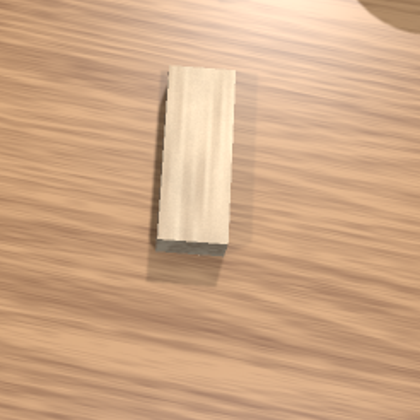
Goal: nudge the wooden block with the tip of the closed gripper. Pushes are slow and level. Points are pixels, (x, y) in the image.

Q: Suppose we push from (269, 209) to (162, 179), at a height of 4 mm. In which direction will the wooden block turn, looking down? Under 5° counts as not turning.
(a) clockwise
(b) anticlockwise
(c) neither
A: a
